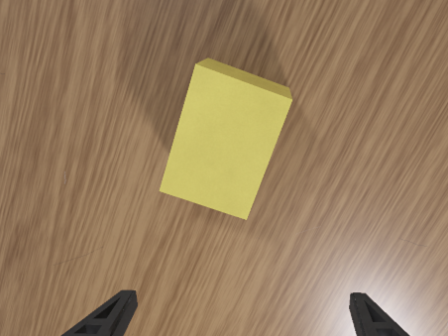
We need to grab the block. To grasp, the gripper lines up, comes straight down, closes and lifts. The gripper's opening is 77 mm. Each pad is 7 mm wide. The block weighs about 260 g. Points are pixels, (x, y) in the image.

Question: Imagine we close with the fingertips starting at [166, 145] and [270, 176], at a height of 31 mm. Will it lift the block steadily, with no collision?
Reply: Yes
